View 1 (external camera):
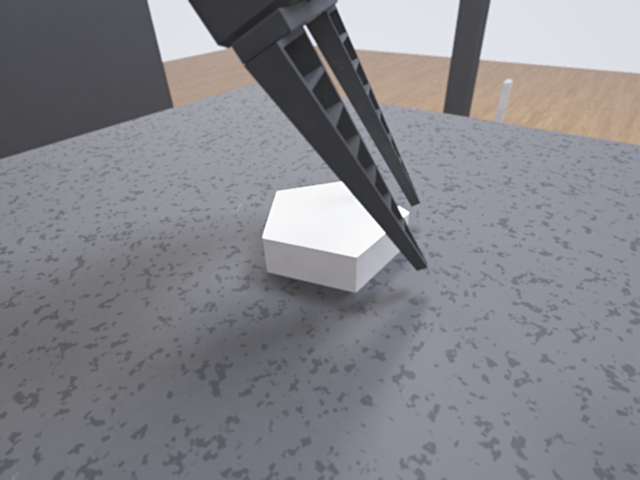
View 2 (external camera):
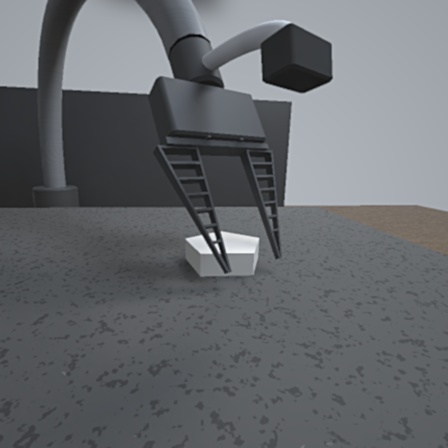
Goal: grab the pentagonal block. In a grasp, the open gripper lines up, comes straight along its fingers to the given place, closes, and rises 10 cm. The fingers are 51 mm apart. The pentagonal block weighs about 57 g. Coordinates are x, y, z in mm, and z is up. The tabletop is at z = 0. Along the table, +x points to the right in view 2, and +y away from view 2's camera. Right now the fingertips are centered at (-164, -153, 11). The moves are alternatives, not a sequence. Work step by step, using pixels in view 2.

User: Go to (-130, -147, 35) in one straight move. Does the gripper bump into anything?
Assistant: Path of the gripper's tip: (255, 265) to (298, 235)
Height above the table: 11 mm to 35 mm
Nothing is in the way.
Answer: No

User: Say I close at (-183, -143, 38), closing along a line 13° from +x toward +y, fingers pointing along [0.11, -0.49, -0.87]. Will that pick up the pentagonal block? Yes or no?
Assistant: Open fingertips: (200, 229) and (261, 227)
Their height above the table: 38 mm
Way in: clear.
Between the pads: nothing. They close 20 mm short of it.
Answer: No

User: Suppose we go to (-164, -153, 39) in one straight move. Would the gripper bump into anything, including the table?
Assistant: Path of the gripper's tip: (255, 265) to (257, 231)
Height above the table: 11 mm to 39 mm
Nothing is in the way.
Answer: No.

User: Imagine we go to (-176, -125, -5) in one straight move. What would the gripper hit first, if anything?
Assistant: Path of the gripper's tip: (255, 265) to (237, 269)
Height above the table: 11 mm to -5 mm
After 12 mm, a finger hits the pentagonal block at (216, 253).
Answer: The pentagonal block
